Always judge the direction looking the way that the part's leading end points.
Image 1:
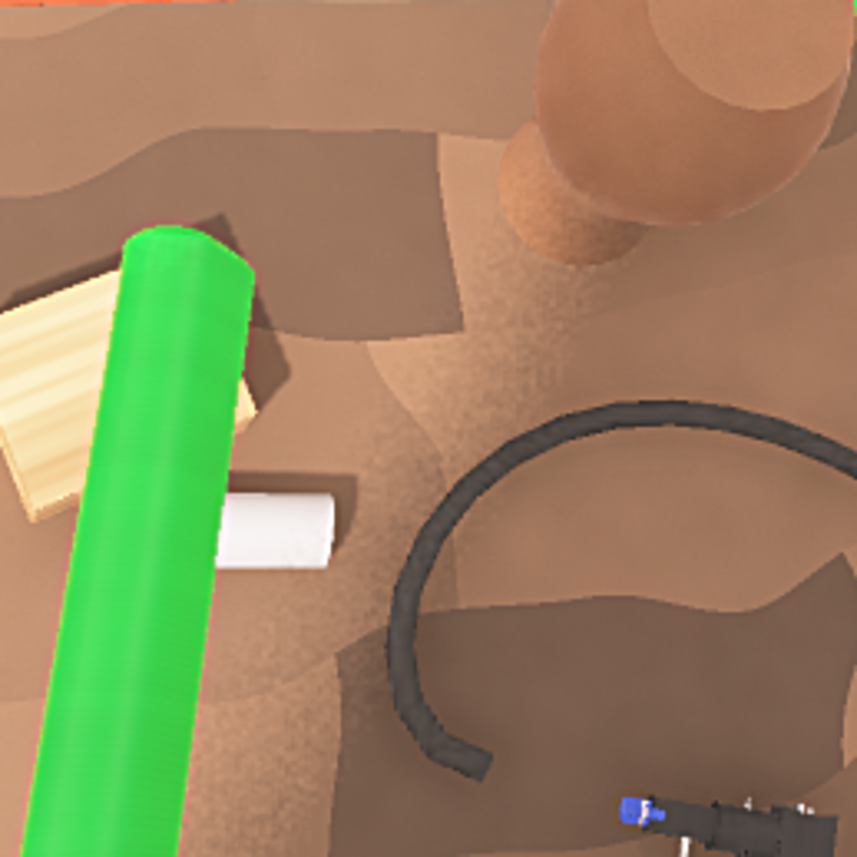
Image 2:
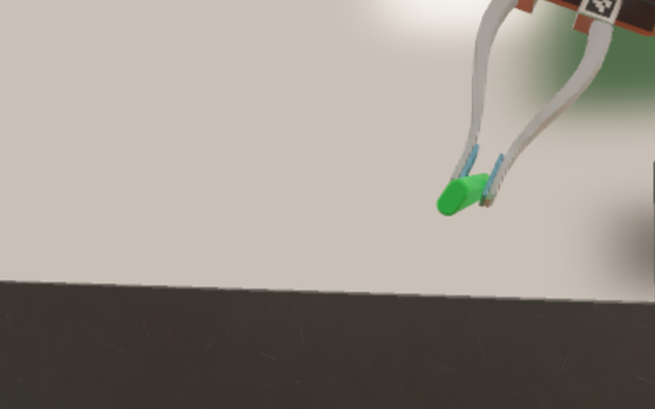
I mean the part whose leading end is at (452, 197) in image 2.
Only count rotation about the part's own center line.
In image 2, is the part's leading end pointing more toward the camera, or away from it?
Toward
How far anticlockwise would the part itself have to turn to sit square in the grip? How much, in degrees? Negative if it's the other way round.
-12
